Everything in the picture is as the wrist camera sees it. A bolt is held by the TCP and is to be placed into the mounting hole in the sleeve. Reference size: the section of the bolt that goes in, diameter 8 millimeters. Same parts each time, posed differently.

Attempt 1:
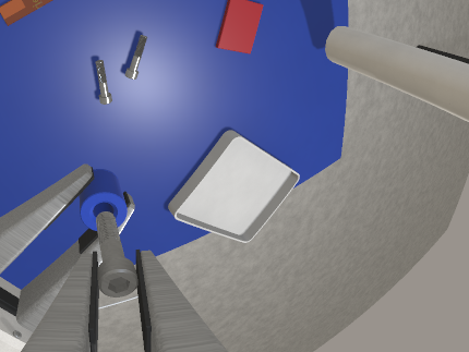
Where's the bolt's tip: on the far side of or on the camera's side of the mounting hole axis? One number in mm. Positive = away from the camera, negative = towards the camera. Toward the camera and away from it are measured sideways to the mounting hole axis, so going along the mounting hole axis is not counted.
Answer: -2.8
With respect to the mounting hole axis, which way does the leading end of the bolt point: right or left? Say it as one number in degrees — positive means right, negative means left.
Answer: -0.9
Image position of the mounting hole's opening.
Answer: [103, 212]
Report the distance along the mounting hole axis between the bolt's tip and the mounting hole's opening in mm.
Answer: 10.8 mm

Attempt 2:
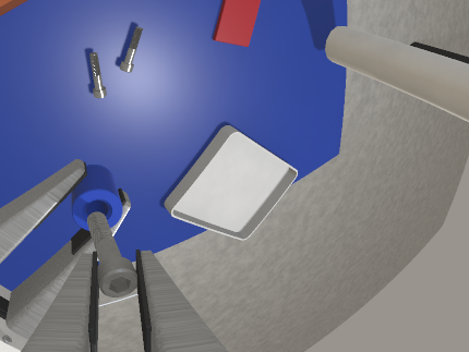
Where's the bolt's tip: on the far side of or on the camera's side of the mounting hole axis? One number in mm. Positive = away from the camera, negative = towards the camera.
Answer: 3.4
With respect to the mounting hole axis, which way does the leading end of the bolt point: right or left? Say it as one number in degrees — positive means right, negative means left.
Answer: -5.4
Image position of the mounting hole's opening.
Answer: [97, 211]
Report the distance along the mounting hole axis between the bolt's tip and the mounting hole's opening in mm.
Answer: 0.8 mm

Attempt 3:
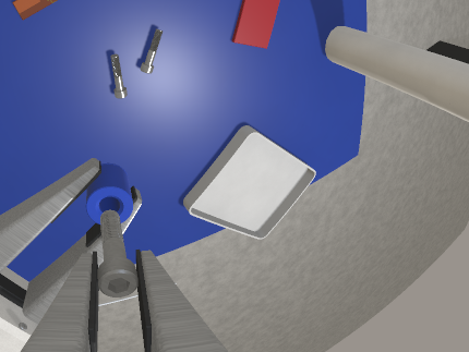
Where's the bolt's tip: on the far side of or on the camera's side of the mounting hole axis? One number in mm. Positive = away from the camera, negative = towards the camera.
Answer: -1.5
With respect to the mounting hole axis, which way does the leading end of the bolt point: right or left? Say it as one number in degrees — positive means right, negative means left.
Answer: -1.8
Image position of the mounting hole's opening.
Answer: [109, 207]
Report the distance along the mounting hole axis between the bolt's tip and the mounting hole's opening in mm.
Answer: 11.8 mm

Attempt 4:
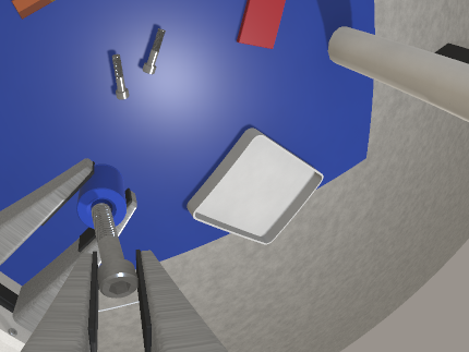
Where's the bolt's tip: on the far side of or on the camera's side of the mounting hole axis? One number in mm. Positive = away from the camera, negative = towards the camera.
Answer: -2.1
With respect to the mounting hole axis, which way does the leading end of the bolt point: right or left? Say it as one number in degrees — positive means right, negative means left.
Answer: -8.6
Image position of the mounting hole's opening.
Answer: [101, 210]
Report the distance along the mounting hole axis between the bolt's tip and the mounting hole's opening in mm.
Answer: 4.1 mm

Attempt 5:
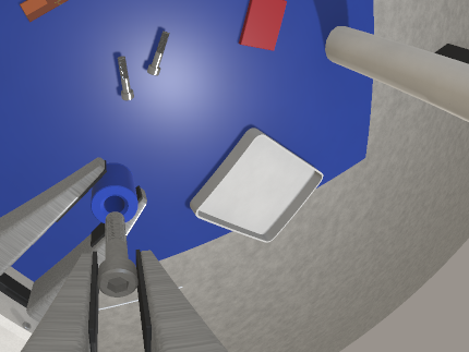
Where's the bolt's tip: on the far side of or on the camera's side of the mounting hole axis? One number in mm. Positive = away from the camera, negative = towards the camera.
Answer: 0.0
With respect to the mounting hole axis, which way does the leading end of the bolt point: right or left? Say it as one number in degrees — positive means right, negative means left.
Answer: 0.0
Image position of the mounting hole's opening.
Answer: [114, 206]
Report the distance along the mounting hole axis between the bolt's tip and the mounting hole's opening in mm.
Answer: 12.0 mm

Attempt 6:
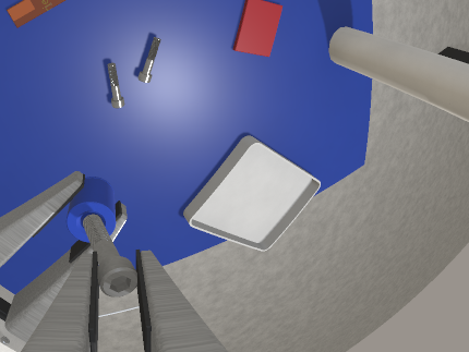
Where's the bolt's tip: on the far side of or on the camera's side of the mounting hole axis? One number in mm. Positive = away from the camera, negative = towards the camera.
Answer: -2.5
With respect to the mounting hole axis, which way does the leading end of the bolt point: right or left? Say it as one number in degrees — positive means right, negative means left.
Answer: -13.2
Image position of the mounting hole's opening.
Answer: [90, 223]
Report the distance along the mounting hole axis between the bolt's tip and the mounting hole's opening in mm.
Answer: 3.3 mm

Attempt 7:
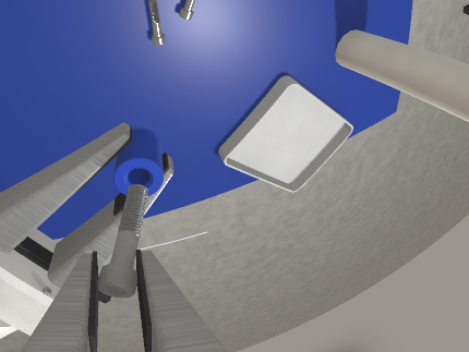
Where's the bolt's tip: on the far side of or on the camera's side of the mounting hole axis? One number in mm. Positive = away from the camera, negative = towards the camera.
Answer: -2.2
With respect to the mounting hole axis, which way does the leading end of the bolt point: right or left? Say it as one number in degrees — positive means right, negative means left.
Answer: 8.2
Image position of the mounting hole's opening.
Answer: [138, 179]
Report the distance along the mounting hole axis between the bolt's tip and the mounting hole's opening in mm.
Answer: 10.9 mm

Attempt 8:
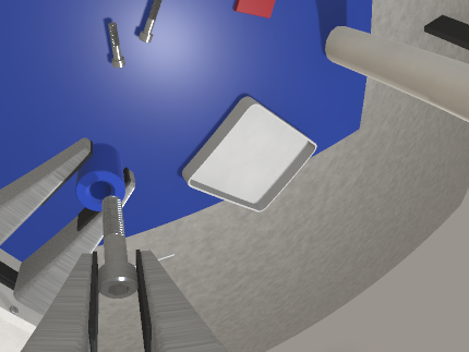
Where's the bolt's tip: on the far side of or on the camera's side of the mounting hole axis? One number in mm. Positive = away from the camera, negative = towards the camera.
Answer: 0.7
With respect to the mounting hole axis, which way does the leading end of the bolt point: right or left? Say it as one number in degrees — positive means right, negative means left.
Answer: -1.0
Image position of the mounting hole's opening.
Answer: [100, 192]
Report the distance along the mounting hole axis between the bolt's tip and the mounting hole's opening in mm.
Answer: 7.1 mm
